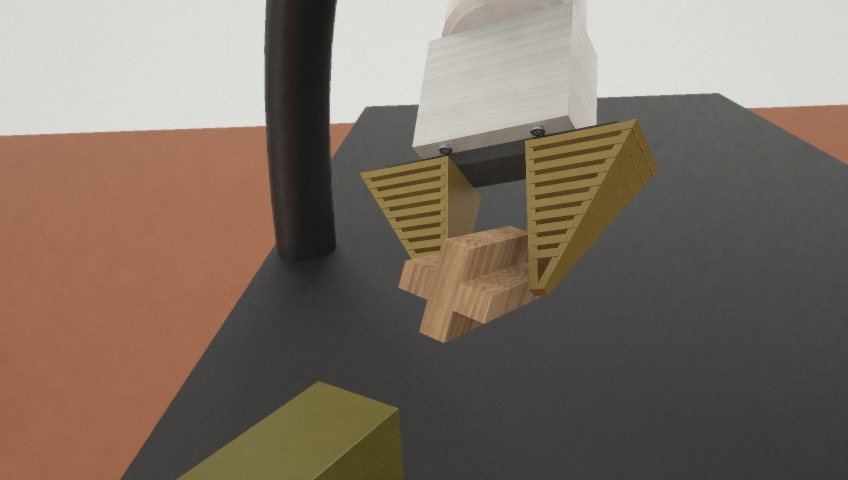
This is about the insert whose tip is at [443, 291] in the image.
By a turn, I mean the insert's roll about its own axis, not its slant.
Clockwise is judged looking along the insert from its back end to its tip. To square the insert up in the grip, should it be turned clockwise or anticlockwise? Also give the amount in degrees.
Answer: 26 deg clockwise
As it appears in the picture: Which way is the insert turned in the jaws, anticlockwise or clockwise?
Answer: Clockwise
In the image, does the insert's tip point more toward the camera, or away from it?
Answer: Toward
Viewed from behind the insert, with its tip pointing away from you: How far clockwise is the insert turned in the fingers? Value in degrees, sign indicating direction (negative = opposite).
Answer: -26
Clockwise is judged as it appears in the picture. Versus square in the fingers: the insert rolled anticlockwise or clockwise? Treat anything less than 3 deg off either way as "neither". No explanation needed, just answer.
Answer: Clockwise
